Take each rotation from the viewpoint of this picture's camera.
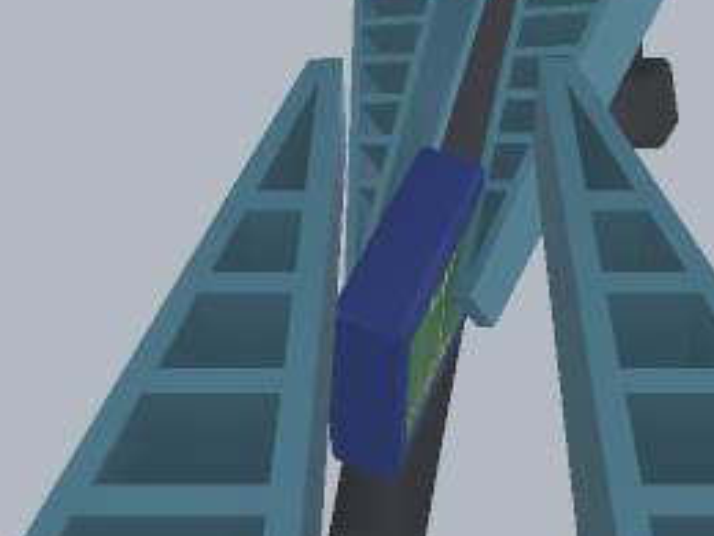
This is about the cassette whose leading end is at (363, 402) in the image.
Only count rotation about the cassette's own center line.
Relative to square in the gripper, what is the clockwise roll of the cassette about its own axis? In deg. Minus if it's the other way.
20
